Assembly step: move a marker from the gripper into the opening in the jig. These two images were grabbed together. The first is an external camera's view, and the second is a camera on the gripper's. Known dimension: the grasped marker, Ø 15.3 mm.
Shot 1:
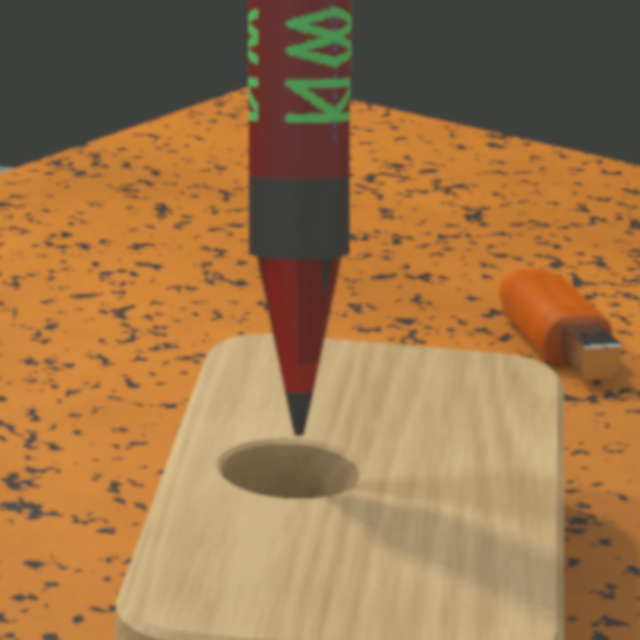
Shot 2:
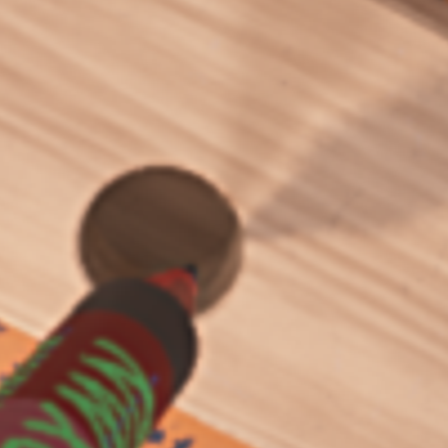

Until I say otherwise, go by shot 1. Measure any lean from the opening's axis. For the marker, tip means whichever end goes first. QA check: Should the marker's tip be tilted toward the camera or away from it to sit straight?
The tip should be tilted 13° away from the camera.
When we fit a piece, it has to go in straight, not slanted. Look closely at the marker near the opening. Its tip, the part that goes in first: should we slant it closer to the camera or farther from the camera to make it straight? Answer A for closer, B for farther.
B
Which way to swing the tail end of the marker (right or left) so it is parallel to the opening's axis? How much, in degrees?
right, 3°
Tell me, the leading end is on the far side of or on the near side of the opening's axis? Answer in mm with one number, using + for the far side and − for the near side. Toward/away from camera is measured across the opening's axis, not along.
-3.9
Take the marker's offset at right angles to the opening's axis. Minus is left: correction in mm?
-1.0 mm
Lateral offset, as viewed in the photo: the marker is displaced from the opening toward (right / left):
Right
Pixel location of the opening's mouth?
x=290, y=467
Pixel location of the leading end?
x=299, y=435
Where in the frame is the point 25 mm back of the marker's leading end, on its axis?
x=299, y=272
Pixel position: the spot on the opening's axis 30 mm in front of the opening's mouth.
x=300, y=285
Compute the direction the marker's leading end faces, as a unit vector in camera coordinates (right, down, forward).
[0.00, 0.99, 0.10]
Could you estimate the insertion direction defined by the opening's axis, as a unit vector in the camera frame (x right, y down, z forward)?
[-0.06, 0.95, 0.32]
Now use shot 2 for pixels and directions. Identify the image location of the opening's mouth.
x=161, y=247
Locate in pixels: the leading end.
x=191, y=271
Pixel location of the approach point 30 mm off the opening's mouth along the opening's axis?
x=153, y=331
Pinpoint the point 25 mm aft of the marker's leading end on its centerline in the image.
x=140, y=334
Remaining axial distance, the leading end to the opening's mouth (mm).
7.2 mm
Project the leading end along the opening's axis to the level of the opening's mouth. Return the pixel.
x=192, y=252
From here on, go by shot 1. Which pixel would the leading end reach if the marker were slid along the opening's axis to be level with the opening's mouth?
x=296, y=478
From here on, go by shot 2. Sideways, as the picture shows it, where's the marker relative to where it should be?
Too far right
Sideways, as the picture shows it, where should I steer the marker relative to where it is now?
Further left
